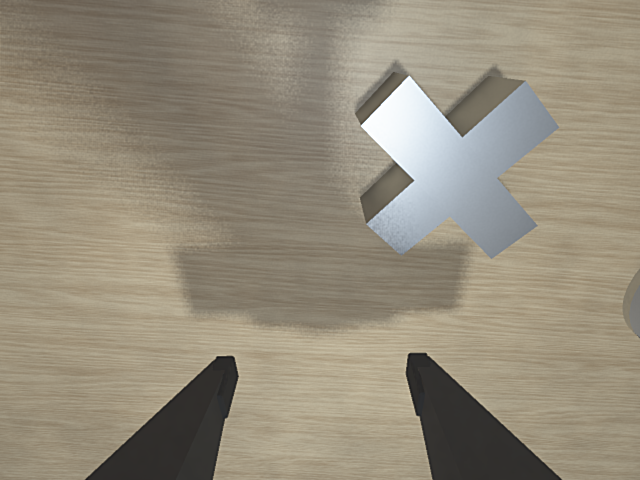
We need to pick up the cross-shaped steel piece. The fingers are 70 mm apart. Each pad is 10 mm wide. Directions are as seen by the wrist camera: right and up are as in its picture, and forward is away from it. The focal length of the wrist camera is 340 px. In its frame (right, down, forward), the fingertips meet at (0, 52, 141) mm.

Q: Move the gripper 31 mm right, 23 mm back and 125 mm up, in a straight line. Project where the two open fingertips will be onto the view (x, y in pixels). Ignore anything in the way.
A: (309, 31) and (513, 22)

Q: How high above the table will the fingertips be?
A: 9 mm

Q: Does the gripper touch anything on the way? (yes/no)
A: yes

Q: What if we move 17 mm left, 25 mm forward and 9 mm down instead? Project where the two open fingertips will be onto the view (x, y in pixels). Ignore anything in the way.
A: (215, 365) and (358, 363)

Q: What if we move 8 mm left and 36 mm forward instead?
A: (238, 340) and (372, 338)
